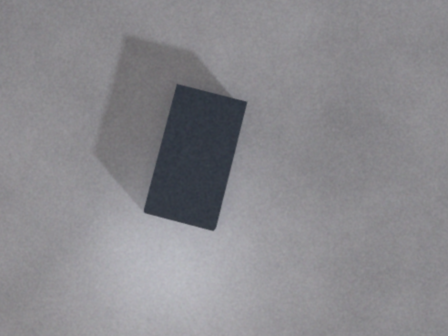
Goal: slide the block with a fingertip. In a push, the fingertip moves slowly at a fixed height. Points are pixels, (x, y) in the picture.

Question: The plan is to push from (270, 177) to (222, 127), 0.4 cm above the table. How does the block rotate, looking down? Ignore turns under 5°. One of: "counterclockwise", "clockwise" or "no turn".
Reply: counterclockwise
